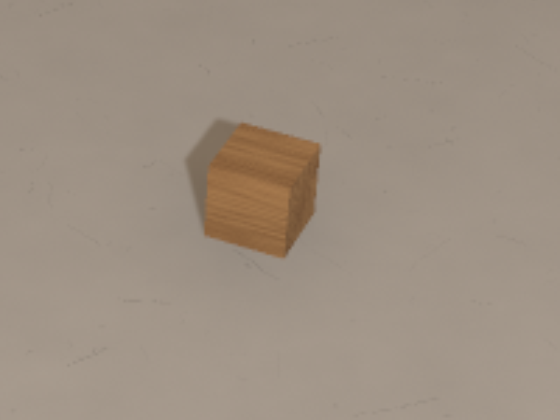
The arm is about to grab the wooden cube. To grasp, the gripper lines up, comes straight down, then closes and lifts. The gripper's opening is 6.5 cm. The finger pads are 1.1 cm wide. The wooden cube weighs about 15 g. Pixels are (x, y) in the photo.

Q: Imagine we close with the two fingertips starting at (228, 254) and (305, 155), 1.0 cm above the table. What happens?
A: It's held firmly, and lifts cleanly.
